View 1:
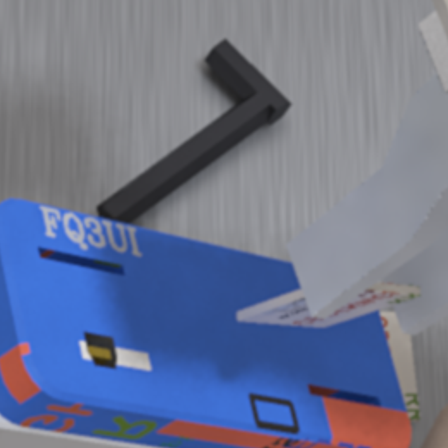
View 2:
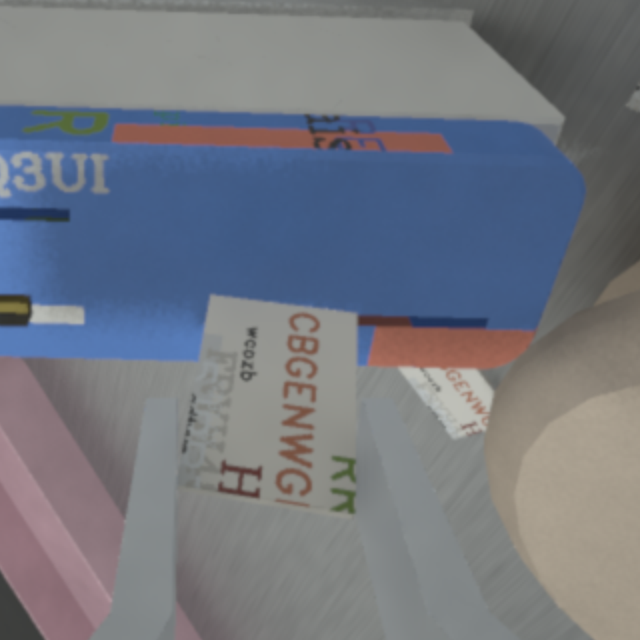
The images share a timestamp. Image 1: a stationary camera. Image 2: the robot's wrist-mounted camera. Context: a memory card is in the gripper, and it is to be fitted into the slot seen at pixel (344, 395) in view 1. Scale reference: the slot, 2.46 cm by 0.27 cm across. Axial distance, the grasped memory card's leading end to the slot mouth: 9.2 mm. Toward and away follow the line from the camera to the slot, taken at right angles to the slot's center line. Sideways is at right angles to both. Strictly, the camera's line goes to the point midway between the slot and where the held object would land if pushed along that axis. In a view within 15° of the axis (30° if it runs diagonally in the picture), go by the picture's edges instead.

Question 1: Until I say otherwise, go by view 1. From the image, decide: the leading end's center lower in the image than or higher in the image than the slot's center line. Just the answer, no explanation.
Higher
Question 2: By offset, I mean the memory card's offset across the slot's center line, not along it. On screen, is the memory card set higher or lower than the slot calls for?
higher
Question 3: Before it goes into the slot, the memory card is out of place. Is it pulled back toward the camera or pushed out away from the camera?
Pulled back
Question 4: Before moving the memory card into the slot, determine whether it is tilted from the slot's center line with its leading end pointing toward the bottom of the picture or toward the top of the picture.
Up
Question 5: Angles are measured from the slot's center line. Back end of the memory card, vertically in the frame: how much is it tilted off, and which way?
9°, down
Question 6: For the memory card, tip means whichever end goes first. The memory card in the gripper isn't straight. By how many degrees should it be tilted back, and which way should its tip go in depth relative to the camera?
15°, tip toward the camera
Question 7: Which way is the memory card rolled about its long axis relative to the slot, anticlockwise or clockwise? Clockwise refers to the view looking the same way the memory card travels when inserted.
Anticlockwise
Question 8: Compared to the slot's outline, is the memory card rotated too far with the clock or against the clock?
against
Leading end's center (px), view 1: (280, 320)
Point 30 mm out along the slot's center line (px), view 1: (445, 339)
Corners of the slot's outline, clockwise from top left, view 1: (307, 383), (378, 397), (381, 407), (310, 394)
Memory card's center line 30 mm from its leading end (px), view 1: (370, 289)
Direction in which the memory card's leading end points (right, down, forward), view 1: [-0.46, 0.17, 0.87]
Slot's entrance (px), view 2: (421, 322)
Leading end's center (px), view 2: (282, 306)
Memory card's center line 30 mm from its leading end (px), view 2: (265, 487)
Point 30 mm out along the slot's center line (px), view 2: (477, 459)
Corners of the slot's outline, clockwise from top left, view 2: (356, 314), (488, 318), (485, 329), (353, 325)
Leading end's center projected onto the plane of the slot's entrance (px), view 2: (276, 272)
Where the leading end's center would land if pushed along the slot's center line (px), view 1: (250, 338)
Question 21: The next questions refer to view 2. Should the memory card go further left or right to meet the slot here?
right
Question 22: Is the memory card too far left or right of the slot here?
left
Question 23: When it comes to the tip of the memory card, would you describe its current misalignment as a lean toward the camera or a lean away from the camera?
Toward
